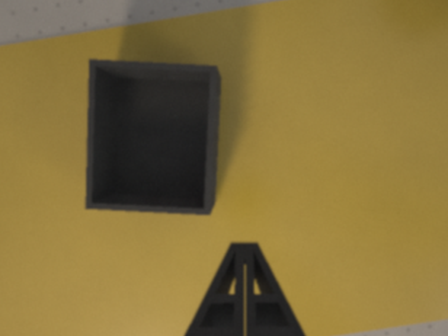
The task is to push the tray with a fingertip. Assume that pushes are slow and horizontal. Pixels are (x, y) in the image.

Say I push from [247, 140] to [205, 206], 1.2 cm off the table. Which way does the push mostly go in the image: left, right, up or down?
down

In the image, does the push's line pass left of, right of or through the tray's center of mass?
Right of it

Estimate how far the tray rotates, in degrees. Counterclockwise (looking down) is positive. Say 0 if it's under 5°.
-15
